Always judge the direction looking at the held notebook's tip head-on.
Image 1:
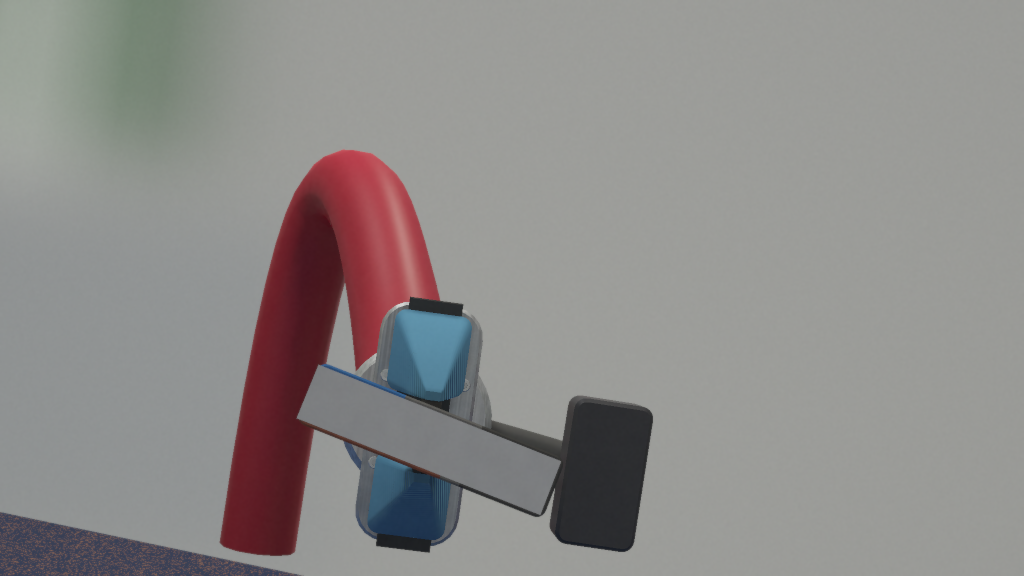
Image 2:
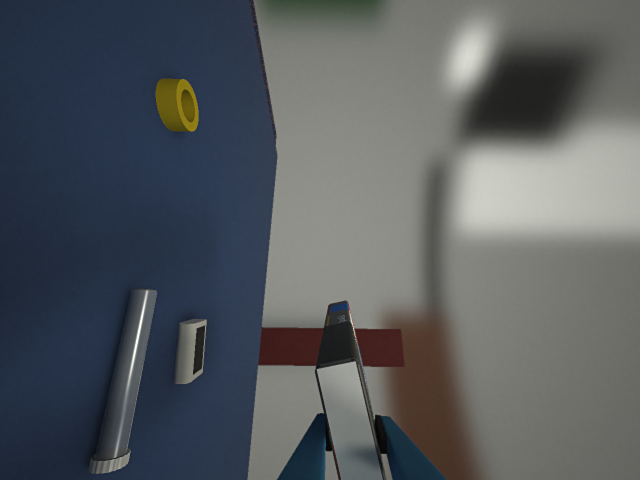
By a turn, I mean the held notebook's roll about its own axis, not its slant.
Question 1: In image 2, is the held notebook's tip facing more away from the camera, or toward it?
Away
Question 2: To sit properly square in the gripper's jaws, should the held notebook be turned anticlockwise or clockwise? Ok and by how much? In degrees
Anticlockwise, 14°
